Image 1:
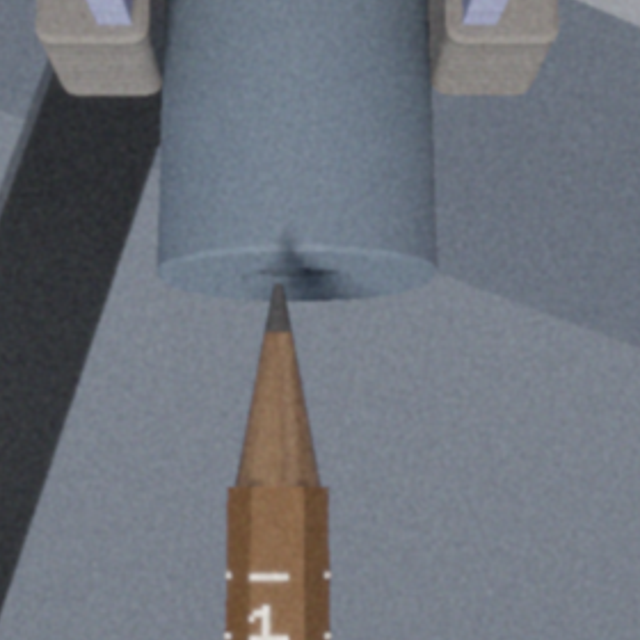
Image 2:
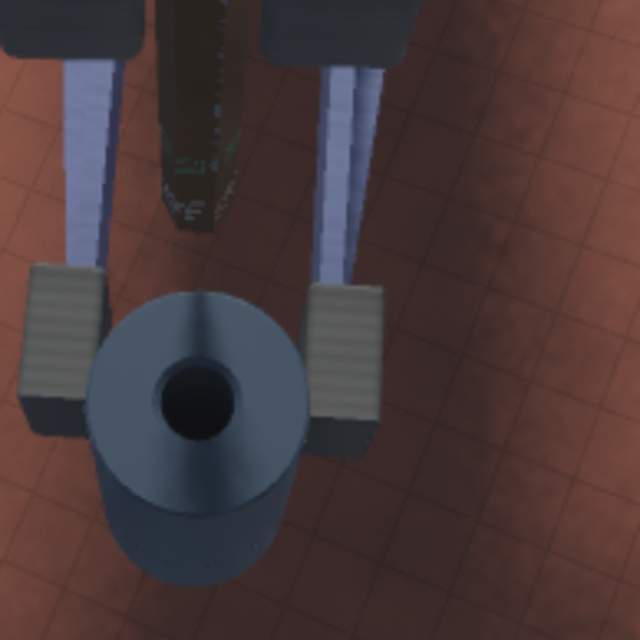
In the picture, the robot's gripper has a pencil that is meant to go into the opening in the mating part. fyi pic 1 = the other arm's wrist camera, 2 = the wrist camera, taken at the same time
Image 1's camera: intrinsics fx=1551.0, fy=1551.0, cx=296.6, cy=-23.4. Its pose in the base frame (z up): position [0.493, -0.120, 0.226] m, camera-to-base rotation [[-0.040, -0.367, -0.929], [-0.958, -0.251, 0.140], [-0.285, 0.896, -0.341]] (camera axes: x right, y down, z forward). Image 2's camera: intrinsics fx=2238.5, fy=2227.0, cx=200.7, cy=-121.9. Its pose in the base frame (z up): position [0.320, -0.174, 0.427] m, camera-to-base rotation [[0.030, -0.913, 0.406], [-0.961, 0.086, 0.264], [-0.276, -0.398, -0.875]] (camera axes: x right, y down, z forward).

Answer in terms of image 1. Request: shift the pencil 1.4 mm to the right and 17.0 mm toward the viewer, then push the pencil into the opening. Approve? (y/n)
No. That move goes the wrong way. Swing the pencil's back end 3 degrees toward the viewer, pivoting on its leading end. Shift the pencil 1.4 mm to the right and 17.0 mm away from the viewer. Then guide it straight in.
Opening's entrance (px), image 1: (297, 278)
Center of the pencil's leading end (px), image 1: (278, 284)
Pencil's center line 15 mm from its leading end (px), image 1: (278, 505)
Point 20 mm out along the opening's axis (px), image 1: (297, 535)
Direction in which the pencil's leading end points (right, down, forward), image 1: [0.00, -0.95, 0.32]
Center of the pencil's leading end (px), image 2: (196, 230)
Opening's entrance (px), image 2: (197, 401)
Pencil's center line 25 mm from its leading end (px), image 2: (198, 174)
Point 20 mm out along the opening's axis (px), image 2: (199, 361)
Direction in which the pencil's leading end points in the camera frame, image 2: [-0.01, 0.36, 0.93]
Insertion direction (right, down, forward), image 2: [-0.01, 0.41, 0.91]
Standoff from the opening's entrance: 3.6 mm
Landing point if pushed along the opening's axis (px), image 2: (196, 239)
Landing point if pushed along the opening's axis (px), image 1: (278, 234)
